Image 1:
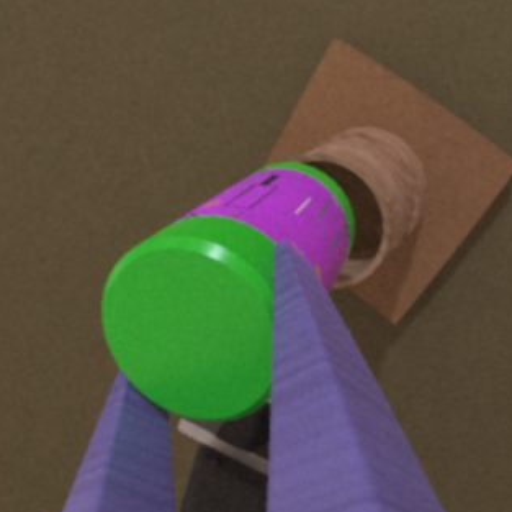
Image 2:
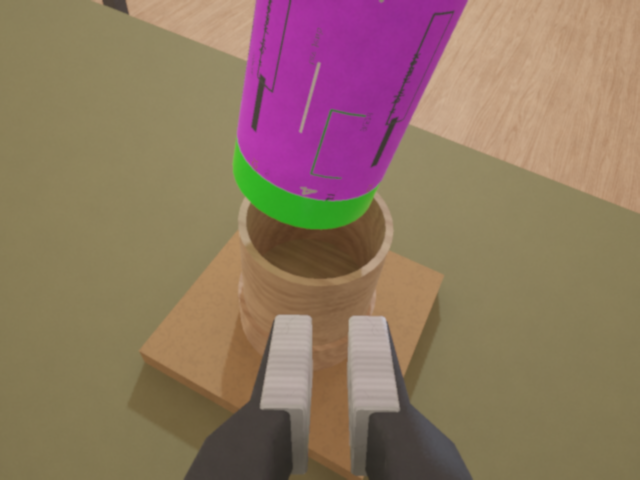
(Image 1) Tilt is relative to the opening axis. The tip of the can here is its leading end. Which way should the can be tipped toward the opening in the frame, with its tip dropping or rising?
rising
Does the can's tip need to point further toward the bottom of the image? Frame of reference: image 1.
No
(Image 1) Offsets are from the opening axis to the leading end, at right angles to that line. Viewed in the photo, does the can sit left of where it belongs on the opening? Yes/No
Yes
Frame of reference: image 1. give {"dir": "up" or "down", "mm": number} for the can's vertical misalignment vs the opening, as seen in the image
{"dir": "up", "mm": 3.0}
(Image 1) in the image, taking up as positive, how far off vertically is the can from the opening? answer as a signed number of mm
+3.0 mm
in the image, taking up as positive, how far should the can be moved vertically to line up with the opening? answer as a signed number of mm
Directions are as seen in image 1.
-3.0 mm
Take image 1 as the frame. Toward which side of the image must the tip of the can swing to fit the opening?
Right
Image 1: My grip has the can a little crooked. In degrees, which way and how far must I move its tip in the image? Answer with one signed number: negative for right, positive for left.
-9°
